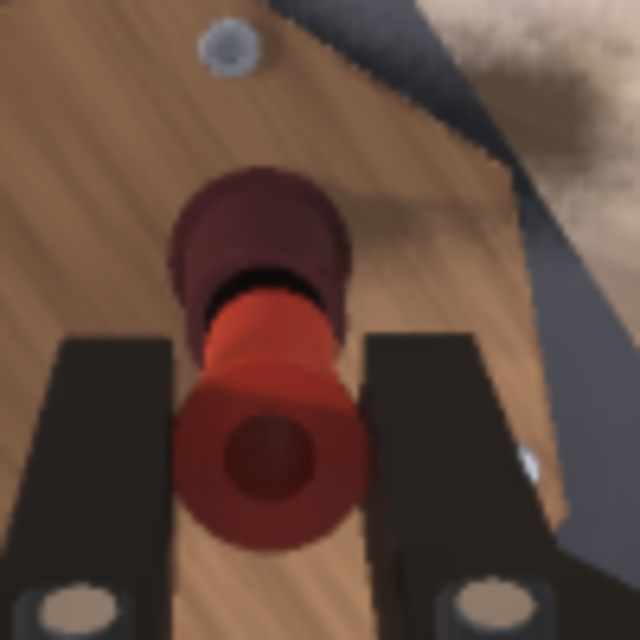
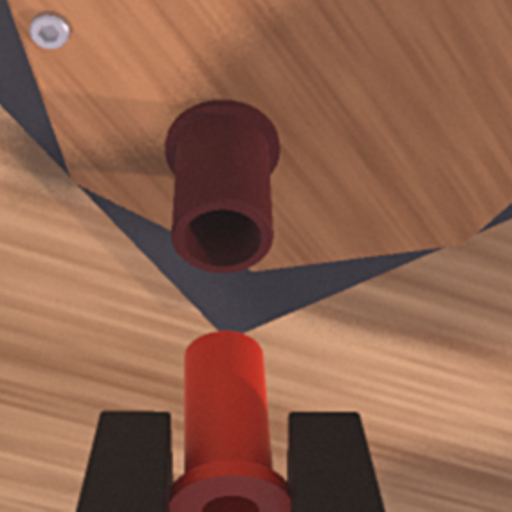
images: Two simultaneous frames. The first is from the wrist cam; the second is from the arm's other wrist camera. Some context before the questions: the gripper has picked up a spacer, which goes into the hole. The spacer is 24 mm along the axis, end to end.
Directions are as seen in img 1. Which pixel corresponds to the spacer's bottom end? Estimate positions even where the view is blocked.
(270, 352)

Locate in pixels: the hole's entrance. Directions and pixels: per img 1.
(266, 325)

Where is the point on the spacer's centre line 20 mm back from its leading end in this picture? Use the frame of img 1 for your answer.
(270, 439)

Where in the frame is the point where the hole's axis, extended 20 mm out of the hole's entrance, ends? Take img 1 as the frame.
(272, 399)

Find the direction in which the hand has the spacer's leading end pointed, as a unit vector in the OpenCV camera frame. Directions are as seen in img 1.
[0.01, -0.17, 0.99]

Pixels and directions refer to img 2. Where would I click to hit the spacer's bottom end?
(223, 357)

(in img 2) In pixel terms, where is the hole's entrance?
(222, 238)

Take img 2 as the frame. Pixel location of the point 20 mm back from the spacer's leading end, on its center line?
(229, 484)

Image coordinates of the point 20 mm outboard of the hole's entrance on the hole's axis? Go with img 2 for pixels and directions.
(222, 339)

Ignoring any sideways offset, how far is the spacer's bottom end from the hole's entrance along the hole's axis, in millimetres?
19.7 mm

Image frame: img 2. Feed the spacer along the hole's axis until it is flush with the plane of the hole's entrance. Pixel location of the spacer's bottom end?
(223, 257)

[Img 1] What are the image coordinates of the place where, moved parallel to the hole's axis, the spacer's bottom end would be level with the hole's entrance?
(264, 284)

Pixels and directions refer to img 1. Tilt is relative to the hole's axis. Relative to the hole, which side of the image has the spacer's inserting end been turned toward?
Right

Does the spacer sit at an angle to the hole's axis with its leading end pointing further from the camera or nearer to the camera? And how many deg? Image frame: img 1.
0.0 degrees

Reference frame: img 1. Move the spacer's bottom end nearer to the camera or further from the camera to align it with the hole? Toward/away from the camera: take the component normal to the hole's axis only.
further

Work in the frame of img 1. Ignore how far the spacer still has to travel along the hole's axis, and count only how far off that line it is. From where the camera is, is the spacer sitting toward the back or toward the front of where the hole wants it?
front
